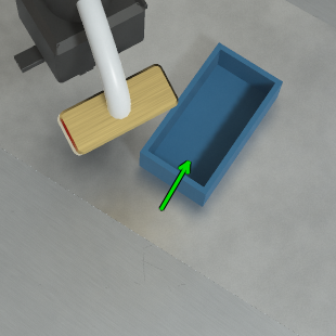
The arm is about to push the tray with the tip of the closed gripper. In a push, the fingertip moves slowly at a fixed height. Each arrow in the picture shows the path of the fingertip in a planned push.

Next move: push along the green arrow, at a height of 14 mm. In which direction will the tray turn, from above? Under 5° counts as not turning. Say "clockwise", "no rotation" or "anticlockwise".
no rotation

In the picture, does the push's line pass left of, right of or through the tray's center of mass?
Through it

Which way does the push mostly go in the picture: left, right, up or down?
up

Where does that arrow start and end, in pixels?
From (161, 208) to (188, 162)
